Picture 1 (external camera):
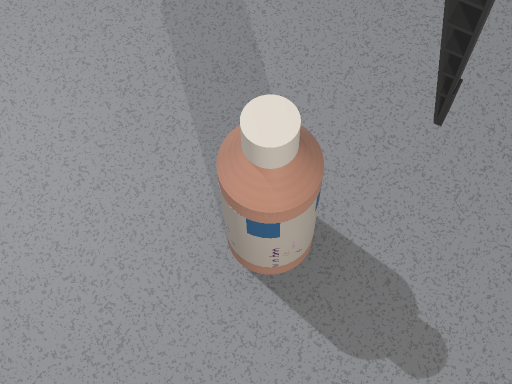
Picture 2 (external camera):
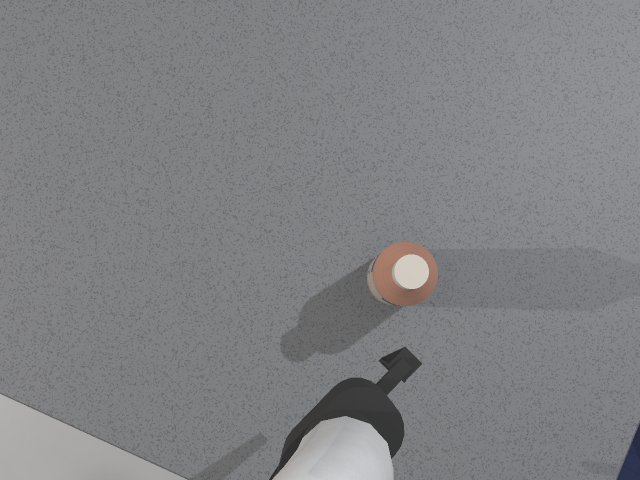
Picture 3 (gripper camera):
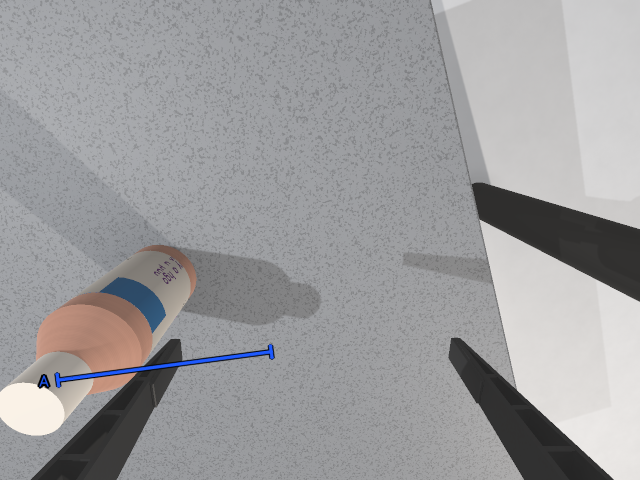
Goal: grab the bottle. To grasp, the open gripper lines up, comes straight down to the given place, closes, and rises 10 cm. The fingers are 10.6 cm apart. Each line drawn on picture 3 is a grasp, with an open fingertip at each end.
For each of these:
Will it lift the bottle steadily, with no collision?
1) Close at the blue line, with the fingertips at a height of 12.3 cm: No.
